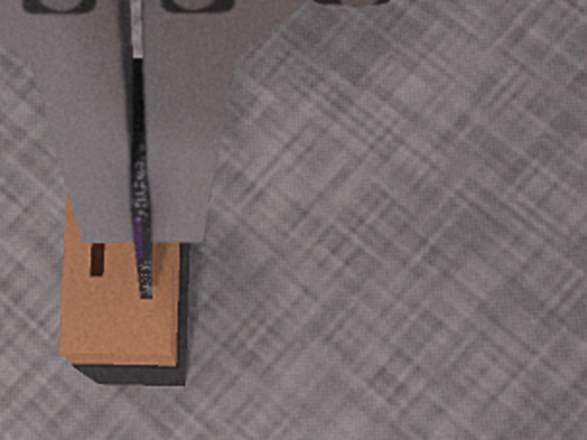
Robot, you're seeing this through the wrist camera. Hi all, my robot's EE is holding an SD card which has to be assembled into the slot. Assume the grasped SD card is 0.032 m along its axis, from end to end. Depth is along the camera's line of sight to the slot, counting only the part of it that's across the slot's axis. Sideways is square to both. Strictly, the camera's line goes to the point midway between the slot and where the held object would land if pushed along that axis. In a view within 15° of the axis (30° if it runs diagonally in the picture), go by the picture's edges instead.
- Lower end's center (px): [146, 236]
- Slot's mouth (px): [99, 214]
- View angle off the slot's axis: 23°
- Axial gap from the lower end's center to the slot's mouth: 4.7 mm
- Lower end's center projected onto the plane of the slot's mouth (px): [149, 244]
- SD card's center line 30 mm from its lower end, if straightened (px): [123, 161]
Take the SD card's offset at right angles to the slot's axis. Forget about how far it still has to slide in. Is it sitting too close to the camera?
Yes
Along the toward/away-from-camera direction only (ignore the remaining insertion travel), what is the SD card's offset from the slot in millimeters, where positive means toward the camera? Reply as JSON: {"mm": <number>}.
{"mm": 9.2}
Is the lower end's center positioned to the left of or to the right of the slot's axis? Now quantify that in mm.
Right, 6.6 mm
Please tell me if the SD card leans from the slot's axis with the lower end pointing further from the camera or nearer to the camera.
Nearer
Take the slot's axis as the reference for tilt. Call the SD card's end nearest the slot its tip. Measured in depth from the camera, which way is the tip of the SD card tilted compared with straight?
Toward the camera
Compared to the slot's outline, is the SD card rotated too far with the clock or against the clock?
against
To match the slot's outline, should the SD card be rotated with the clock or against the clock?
with
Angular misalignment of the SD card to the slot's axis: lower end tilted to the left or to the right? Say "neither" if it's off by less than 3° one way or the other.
Left
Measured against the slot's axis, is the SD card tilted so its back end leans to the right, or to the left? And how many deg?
Right, 6°
